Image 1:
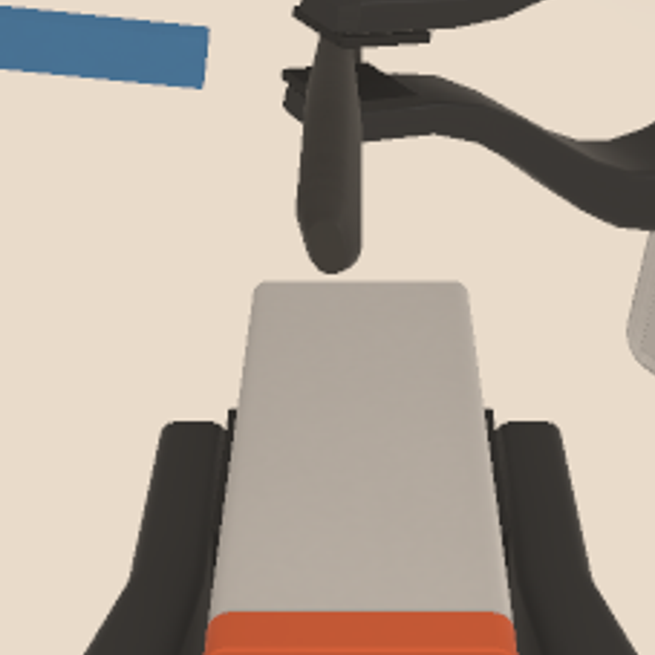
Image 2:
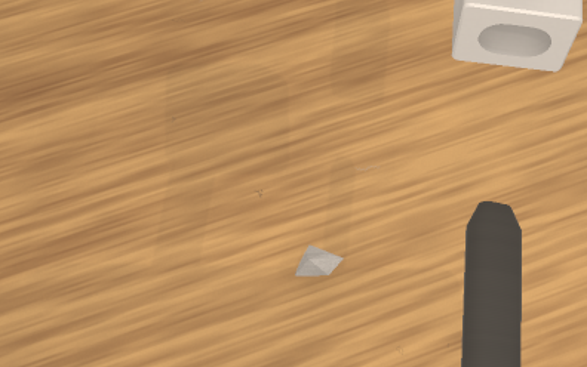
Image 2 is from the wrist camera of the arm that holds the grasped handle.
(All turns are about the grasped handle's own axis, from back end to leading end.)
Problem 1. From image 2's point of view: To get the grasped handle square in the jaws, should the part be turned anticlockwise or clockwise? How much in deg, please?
Anticlockwise, 25 deg

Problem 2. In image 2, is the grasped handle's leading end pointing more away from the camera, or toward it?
Away

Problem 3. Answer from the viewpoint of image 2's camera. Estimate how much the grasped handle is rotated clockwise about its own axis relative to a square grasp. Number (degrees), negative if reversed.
25
